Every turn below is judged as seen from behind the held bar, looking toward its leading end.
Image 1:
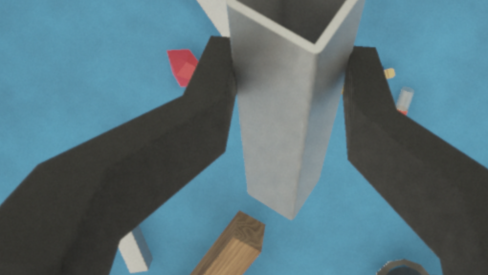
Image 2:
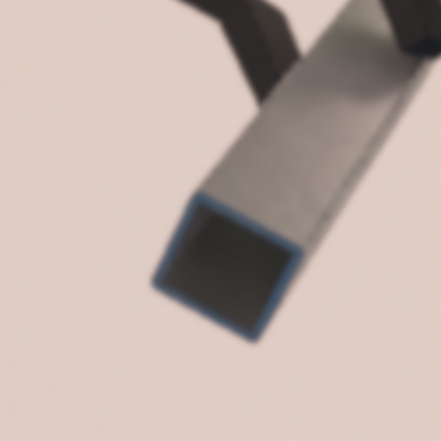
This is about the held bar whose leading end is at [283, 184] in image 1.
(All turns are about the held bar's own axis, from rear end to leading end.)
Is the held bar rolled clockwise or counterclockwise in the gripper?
clockwise
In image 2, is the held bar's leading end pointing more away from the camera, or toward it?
toward
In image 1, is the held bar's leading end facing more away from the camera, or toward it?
away
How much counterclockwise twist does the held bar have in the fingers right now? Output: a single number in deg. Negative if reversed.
-28.9
